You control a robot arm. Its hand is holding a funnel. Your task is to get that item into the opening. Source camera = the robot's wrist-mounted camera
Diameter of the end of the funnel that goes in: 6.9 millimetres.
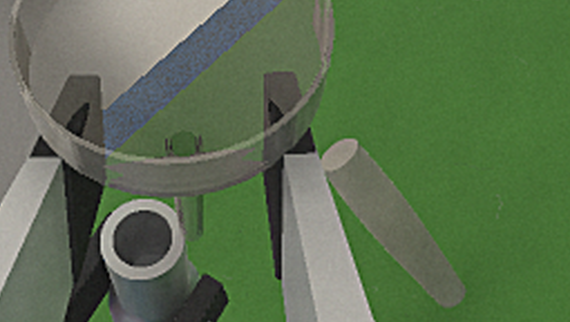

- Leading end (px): [191, 229]
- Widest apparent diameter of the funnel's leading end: 24 px
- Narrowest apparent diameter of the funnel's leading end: 23 px
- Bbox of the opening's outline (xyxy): [112, 210, 172, 267]
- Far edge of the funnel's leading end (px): [189, 218]
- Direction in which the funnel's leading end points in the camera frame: [-0.01, 0.58, 0.81]
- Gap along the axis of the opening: 0.2 mm
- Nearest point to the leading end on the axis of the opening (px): [142, 237]
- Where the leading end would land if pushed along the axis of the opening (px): [191, 229]
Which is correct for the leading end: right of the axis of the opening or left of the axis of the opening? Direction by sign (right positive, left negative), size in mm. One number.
+11.1
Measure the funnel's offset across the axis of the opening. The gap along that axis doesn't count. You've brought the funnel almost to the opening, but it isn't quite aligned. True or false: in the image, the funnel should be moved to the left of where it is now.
True
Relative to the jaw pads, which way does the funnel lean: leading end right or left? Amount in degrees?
0°
